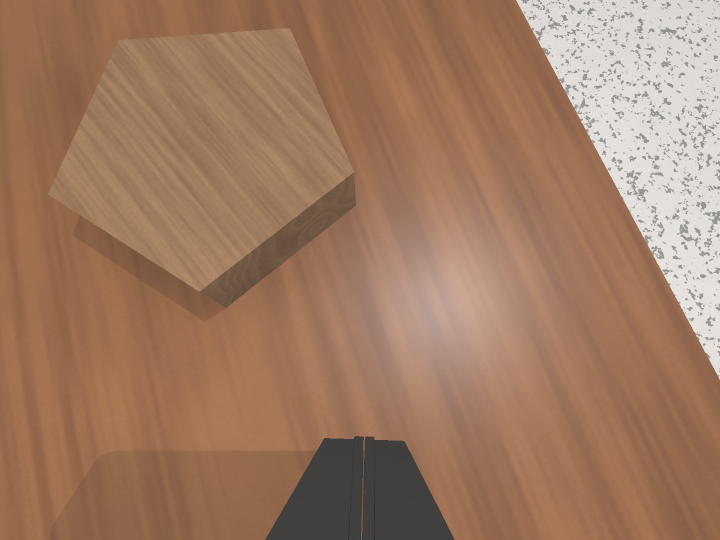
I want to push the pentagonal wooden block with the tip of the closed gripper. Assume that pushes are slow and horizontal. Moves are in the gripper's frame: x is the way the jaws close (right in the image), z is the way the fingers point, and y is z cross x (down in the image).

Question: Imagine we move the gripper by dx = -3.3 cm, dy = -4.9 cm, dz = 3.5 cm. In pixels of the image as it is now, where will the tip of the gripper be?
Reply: [237, 198]

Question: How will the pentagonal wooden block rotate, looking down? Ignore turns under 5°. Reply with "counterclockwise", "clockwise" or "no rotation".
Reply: no rotation

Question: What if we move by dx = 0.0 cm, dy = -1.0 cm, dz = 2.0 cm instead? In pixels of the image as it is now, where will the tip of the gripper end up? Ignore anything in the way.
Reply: [366, 371]

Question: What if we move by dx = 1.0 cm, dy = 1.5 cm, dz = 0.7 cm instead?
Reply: [403, 494]

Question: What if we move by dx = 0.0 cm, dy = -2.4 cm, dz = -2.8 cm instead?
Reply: [363, 481]

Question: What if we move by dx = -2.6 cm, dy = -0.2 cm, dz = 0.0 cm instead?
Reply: [239, 453]

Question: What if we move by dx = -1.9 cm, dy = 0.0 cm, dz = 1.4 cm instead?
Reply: [287, 419]
